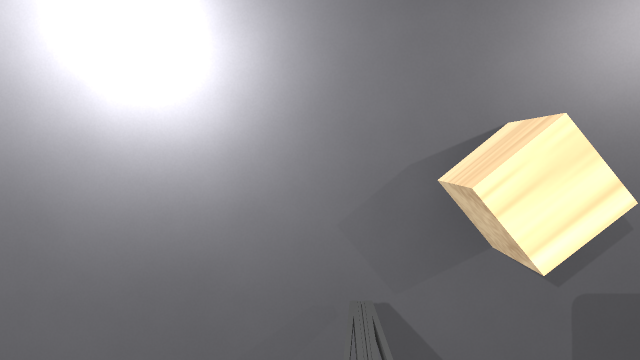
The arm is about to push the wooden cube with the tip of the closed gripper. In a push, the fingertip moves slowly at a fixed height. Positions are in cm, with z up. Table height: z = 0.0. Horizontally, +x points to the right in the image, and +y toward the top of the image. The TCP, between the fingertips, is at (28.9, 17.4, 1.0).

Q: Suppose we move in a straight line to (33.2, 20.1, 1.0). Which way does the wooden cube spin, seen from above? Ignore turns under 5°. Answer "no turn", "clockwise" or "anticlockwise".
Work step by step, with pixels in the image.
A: The push goes from (360, 306) to (497, 224).
In the image, it goes mostly right.
The center of mass is at (523, 190). Projected to the push's height, it's at (515, 188).
The push's line passes below the center of mass.
Pushing right, below the center of mass, turns it counterclockwise.
Answer: anticlockwise
